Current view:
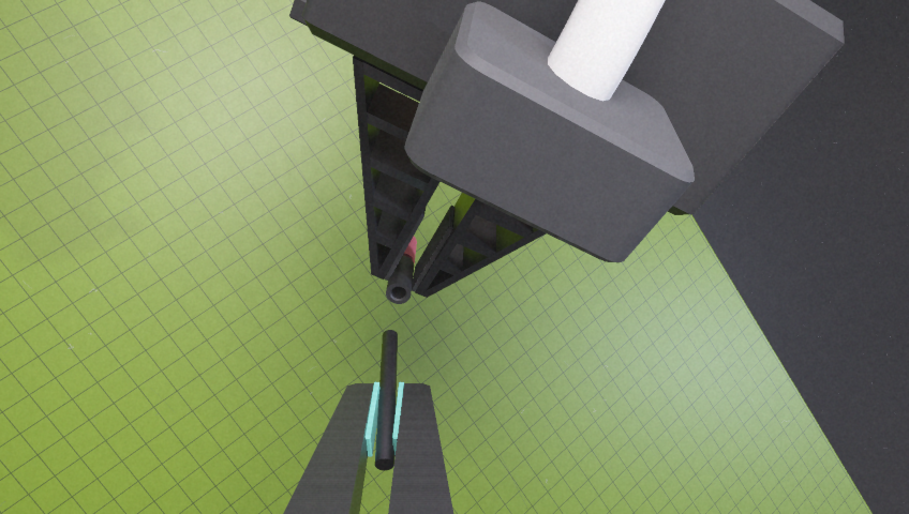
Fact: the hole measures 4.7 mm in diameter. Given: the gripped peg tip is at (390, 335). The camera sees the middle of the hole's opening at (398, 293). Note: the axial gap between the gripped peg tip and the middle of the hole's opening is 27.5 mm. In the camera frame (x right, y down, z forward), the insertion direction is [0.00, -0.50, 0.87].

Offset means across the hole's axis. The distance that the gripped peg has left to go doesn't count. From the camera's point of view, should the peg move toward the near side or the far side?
Toward the far side.

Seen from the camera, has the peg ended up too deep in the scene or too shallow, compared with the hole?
Too shallow

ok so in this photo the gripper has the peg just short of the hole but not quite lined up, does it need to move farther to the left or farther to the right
farther to the right

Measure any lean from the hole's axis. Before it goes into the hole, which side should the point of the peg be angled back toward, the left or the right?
It should be angled back toward the right.

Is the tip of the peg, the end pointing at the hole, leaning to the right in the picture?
No

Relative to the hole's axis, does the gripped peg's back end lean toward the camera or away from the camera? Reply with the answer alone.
away

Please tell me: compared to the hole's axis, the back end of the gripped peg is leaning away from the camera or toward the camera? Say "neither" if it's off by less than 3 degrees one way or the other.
away

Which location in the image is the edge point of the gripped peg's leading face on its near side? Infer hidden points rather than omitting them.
(391, 329)

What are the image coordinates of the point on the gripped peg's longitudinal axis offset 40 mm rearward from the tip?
(385, 450)

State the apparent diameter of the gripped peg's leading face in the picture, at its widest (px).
15 px

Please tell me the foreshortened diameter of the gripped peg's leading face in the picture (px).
11 px

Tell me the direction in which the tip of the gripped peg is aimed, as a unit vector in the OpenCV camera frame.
[-0.06, -0.57, 0.82]

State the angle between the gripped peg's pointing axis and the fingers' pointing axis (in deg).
6 degrees

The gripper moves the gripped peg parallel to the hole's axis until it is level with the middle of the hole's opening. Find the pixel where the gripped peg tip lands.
(397, 284)

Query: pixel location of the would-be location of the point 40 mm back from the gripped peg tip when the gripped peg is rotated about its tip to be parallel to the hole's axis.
(374, 440)
